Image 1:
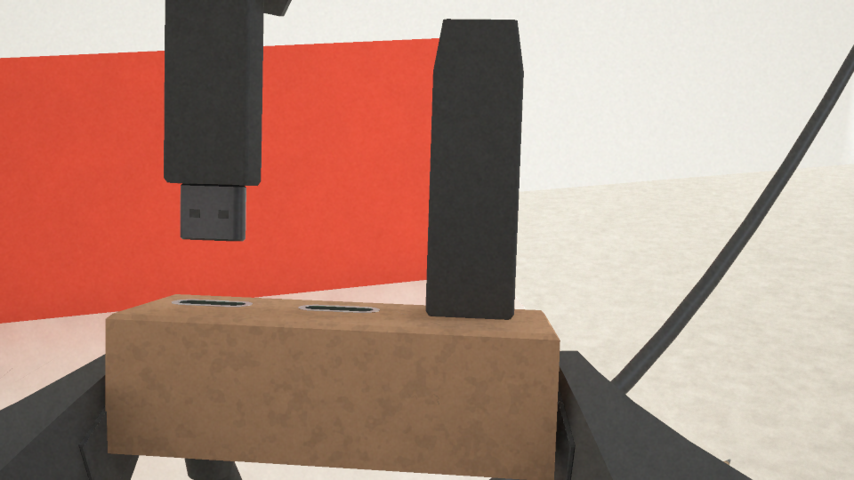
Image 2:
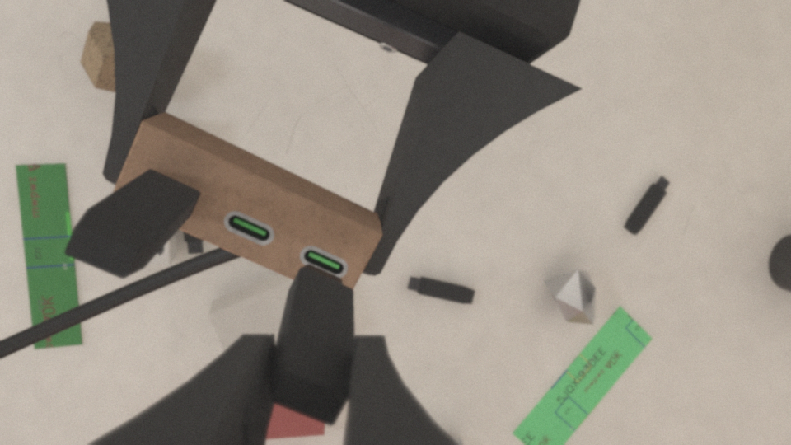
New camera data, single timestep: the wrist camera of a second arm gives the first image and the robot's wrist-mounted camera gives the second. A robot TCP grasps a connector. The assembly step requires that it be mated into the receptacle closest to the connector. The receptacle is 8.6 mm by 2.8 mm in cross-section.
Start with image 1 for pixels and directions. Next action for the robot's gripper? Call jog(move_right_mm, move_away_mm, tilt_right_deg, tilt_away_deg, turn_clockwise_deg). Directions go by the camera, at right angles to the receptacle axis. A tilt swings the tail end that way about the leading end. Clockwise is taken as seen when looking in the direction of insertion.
jog(0.0, 0.1, 0, 0, 0)
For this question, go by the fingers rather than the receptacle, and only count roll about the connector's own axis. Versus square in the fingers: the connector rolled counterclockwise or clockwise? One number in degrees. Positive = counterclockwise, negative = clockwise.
-27
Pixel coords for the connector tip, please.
[212, 240]
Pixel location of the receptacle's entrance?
[212, 303]
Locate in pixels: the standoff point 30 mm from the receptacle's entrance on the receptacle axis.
[215, 63]
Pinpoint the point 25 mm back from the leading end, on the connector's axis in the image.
[215, 38]
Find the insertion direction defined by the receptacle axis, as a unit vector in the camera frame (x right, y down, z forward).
[-0.03, 1.00, 0.06]
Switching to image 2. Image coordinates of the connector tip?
[322, 276]
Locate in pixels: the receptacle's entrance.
[324, 262]
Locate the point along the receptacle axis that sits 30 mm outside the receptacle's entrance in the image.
[317, 328]
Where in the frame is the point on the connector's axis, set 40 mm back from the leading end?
[310, 390]
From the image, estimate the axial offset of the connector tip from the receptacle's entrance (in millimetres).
8.1 mm
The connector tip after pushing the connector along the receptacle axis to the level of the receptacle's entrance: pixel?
[324, 261]
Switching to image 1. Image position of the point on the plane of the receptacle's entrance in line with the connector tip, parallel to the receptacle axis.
[212, 303]
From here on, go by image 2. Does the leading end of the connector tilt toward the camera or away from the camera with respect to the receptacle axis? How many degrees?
0 deg
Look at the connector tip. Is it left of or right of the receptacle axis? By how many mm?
0.0 mm
